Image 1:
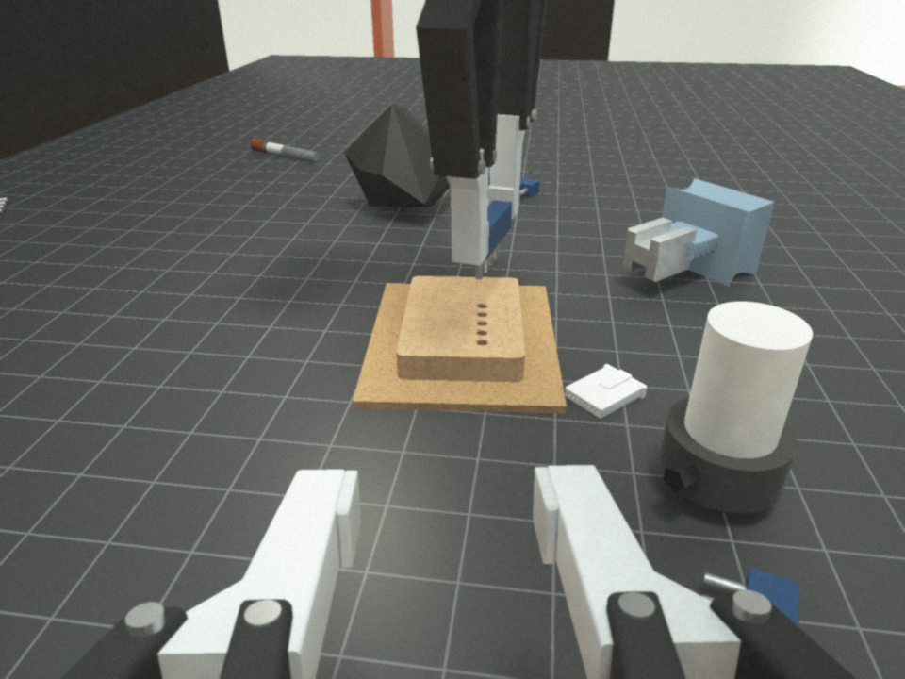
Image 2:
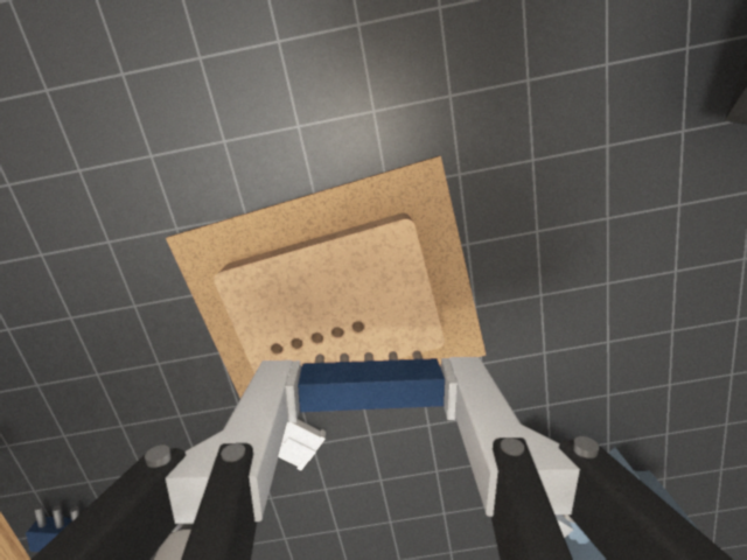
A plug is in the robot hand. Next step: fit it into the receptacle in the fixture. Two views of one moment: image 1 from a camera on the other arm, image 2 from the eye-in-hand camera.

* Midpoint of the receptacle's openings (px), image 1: (482, 322)
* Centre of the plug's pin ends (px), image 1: (489, 264)
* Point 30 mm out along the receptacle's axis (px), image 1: (484, 258)
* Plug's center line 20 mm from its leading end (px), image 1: (490, 220)
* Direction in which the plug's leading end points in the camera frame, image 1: [0.00, 0.88, 0.48]
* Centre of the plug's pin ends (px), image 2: (368, 356)
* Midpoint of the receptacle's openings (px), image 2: (317, 338)
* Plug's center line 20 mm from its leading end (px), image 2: (371, 390)
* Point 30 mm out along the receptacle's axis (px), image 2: (306, 383)
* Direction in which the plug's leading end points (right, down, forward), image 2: [-0.06, -0.33, 0.94]
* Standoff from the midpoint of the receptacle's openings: 18.7 mm
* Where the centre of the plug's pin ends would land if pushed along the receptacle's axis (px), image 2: (368, 330)
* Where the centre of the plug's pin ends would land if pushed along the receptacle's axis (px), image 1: (487, 302)
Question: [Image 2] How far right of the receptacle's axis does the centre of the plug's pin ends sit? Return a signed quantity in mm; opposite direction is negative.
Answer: 18.6
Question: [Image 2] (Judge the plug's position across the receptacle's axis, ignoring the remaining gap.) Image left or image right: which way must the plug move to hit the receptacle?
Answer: Image left
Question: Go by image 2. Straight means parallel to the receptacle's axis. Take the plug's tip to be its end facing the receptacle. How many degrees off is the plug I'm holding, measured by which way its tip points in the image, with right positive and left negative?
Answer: -2.1°
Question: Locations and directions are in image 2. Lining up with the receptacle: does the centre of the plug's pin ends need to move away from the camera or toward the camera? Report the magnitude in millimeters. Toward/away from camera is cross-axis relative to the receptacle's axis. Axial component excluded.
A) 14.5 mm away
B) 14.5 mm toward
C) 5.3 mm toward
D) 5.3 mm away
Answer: D
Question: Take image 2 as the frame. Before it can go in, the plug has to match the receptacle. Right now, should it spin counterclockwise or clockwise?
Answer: counterclockwise
